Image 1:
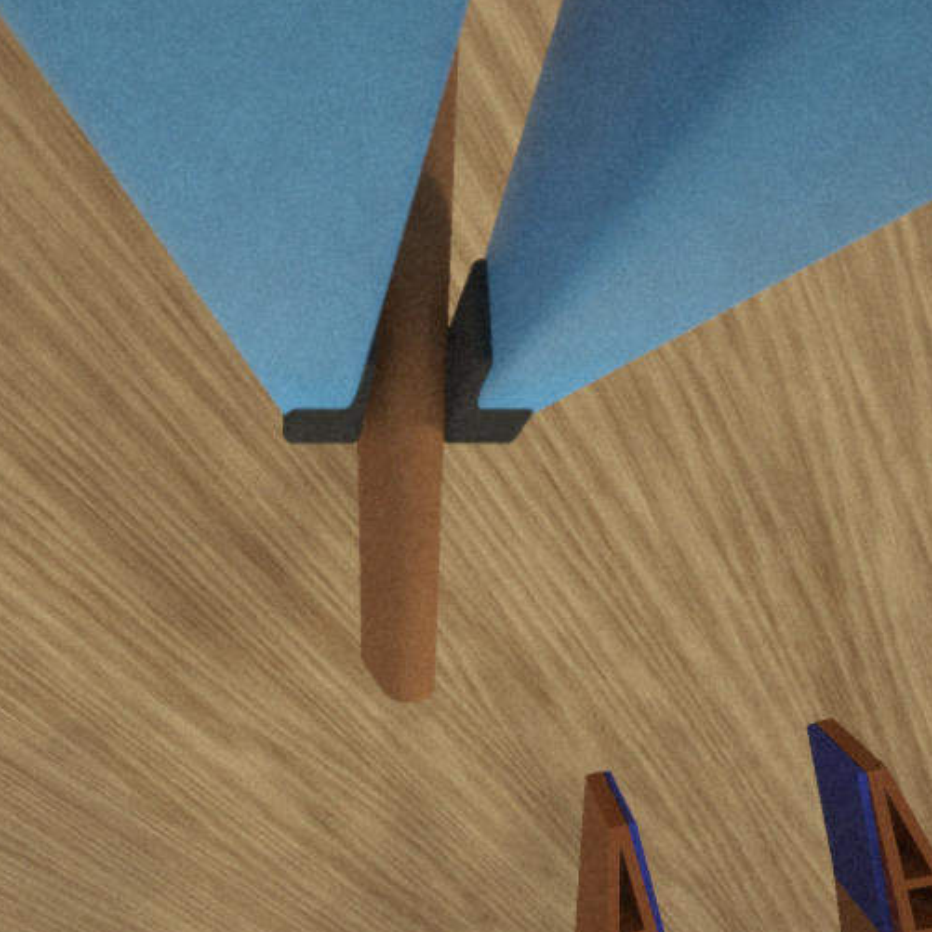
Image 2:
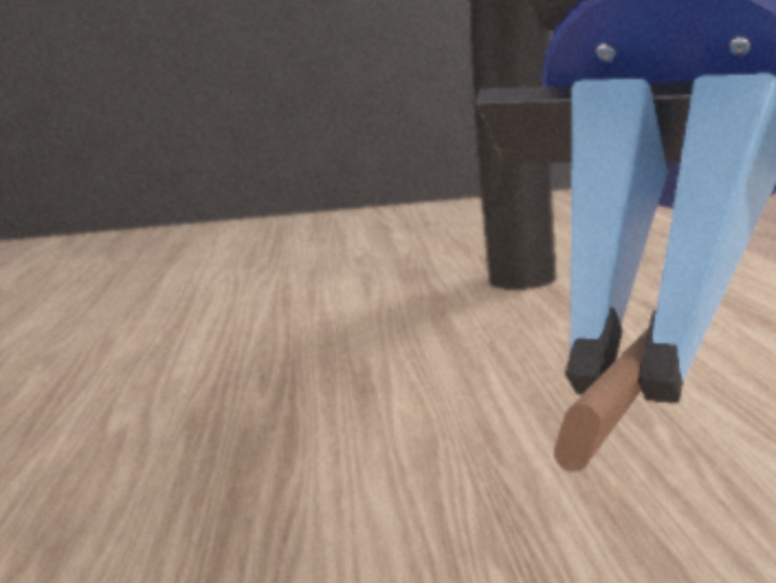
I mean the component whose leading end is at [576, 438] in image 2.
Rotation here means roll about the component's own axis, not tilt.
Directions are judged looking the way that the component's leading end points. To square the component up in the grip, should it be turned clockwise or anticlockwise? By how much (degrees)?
18° clockwise
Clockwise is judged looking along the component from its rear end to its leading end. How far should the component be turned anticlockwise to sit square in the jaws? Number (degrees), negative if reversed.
-18
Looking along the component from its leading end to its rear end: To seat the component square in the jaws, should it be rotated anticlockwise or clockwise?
Anticlockwise
